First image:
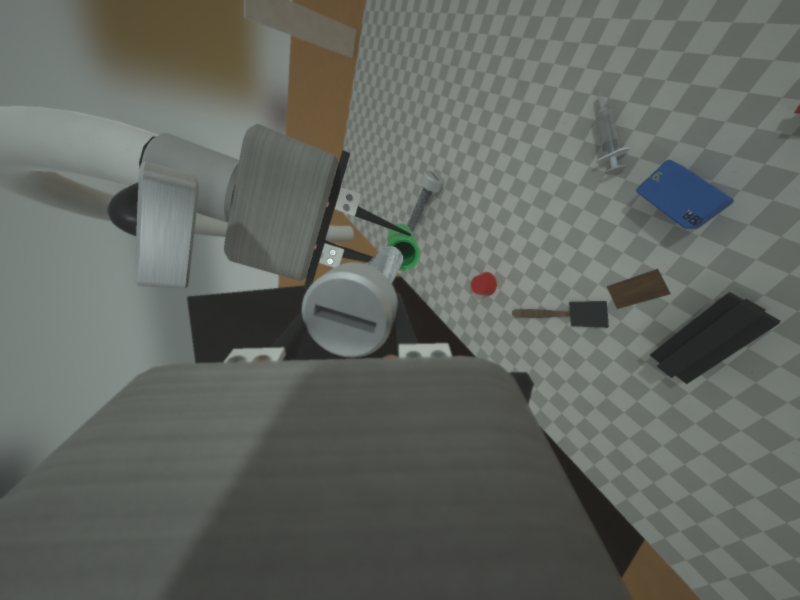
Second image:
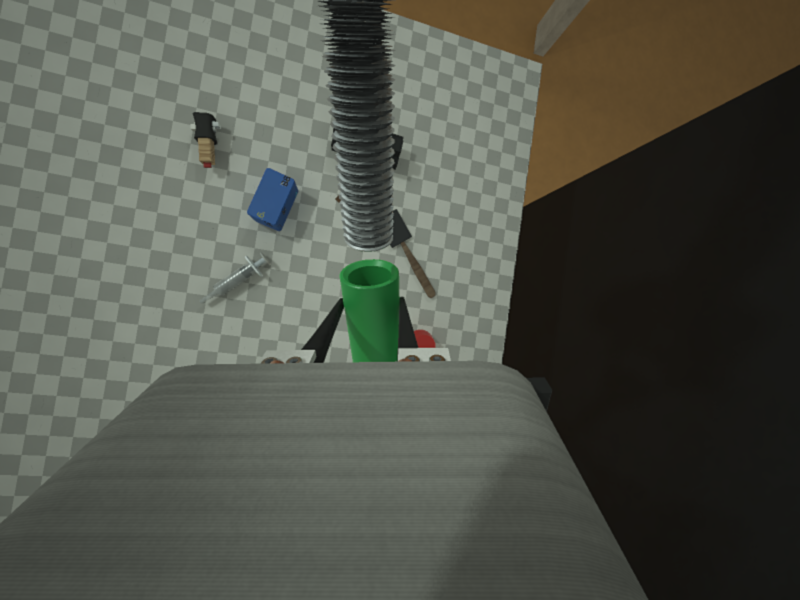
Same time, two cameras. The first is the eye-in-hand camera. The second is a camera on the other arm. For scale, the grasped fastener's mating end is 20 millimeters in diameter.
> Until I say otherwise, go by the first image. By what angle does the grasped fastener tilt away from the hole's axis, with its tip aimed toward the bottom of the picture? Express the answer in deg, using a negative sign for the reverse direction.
0.6
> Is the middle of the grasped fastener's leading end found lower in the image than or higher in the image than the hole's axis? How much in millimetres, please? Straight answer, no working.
1.5 mm higher
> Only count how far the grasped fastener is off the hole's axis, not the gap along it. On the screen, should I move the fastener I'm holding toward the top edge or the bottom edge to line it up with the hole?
bottom
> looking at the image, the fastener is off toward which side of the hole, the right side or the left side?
the left side
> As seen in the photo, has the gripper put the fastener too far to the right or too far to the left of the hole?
It has put it too far to the left.
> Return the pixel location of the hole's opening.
(403, 254)
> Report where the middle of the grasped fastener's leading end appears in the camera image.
(390, 258)
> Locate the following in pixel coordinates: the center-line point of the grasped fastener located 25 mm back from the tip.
(384, 266)
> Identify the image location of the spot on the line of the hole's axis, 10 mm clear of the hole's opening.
(404, 257)
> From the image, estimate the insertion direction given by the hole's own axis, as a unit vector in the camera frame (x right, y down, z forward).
[-0.03, -0.35, 0.93]
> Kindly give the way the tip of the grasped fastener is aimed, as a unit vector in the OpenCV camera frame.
[0.13, -0.34, 0.93]
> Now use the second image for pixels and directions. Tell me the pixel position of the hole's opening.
(369, 272)
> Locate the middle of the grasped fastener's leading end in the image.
(368, 239)
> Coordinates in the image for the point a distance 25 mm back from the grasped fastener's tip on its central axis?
(365, 176)
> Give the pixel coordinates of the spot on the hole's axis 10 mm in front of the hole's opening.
(367, 252)
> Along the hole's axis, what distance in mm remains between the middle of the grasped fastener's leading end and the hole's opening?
21.0 mm
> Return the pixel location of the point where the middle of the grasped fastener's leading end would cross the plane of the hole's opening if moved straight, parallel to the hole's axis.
(372, 283)
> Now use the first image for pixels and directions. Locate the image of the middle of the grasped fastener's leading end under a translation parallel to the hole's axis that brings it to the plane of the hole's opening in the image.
(390, 252)
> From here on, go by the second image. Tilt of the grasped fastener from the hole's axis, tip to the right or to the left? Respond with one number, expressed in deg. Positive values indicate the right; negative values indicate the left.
-1.5
